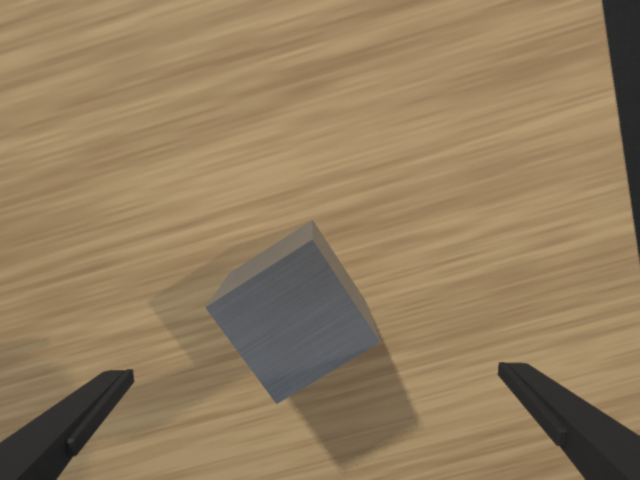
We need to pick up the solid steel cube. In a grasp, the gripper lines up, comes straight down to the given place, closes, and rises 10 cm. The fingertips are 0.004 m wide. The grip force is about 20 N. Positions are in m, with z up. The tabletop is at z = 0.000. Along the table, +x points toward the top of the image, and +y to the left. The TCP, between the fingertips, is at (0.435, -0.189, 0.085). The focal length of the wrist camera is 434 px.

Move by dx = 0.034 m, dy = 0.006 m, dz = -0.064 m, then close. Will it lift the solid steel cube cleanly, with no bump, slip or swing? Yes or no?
No

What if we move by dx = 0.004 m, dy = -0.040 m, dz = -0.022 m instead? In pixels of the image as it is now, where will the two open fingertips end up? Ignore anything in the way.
(281, 329) and (590, 323)
